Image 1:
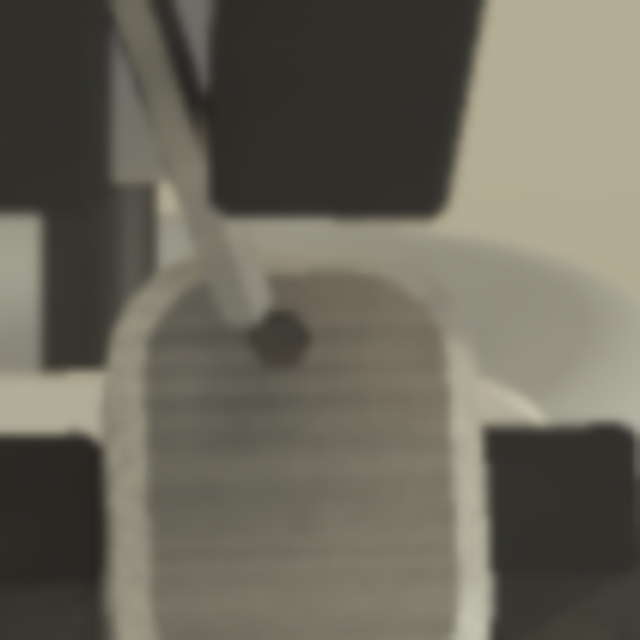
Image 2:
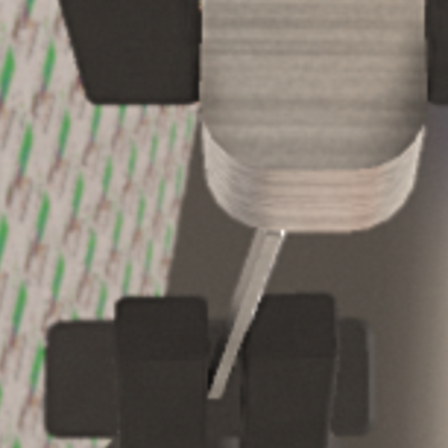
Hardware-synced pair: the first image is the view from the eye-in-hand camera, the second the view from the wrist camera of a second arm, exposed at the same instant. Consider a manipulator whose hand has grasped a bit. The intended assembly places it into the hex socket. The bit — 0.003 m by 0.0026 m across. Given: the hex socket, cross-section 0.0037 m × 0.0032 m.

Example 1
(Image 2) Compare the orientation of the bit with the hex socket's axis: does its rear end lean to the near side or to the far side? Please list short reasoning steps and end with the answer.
Tip at [273, 224]
30 mm back along its center line: [226, 352]
If it were straight, that would be at [273, 319]
The difference has a component of 36.9 px to the near side
At about 8.06 px/mm, that's 36.9 / 8.06 = 4.6 mm
Its rear end leans asin(4.6 / 30) = 9° that way, so its tip points to the far side
Final answer: Near side
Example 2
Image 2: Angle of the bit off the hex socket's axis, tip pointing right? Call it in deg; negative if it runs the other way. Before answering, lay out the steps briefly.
Tip at [273, 224]
30 mm back along its center line: [226, 352]
If it were straight, that would be at [273, 319]
The difference has a component of 45.5 px left
At about 8.41 px/mm, that's 45.5 / 8.41 = 5.4 mm
Its rear end leans asin(5.4 / 30) = 10° that way, so its tip points right
Final answer: +10
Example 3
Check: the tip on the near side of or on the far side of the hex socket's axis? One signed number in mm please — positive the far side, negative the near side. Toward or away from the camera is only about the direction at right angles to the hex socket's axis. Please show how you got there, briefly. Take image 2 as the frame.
Tip at [273, 224], hex socket at [301, 185]
Gap along the axis ≈ 9.9 mm
Pushed straight in, it lands at [273, 186]
Its miss has a component of 0.9 px to the near side
Scale that way ≈ 9.35 px/mm
Offset = 0.9 / 9.35 = 0.1 mm
Final answer: -0.1
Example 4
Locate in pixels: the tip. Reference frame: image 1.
[243, 302]
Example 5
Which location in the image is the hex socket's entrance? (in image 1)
[279, 338]
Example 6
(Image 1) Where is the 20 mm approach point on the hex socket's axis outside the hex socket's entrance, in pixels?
[312, 260]
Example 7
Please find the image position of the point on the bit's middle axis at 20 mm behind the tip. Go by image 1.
[192, 154]
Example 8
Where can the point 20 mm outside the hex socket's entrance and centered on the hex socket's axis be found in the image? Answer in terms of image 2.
[298, 259]
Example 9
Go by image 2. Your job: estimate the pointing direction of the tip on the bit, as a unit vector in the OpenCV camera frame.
[0.20, -0.59, -0.78]
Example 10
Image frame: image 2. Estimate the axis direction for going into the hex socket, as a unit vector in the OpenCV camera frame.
[0.02, -0.47, -0.88]
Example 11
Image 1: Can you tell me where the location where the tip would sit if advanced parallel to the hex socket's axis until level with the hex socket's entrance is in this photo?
[230, 338]
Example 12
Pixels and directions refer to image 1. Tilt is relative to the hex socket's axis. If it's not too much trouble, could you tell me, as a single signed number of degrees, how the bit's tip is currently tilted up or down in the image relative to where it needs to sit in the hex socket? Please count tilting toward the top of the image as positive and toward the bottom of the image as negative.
-8°
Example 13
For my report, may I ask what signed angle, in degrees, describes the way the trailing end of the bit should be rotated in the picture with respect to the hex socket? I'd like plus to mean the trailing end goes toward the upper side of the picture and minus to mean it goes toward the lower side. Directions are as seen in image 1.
-8°
